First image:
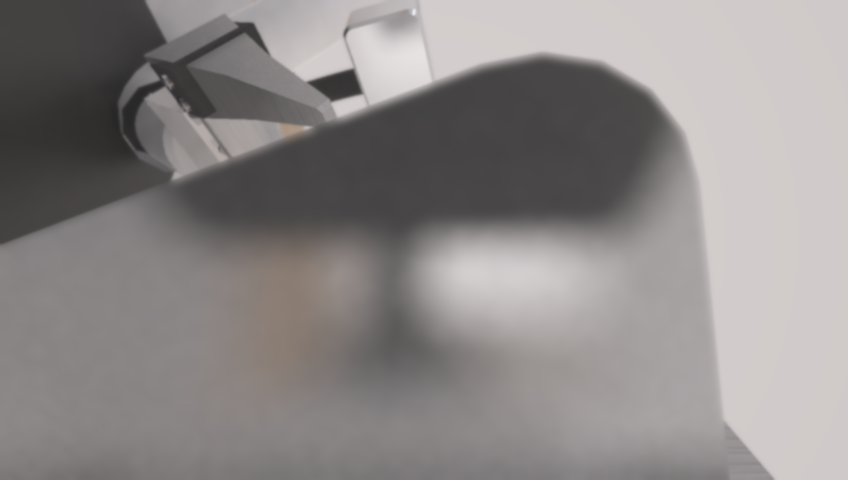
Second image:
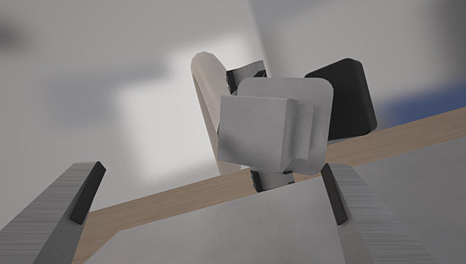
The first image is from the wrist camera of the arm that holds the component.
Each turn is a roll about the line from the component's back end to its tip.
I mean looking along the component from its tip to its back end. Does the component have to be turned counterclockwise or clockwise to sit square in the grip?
counterclockwise
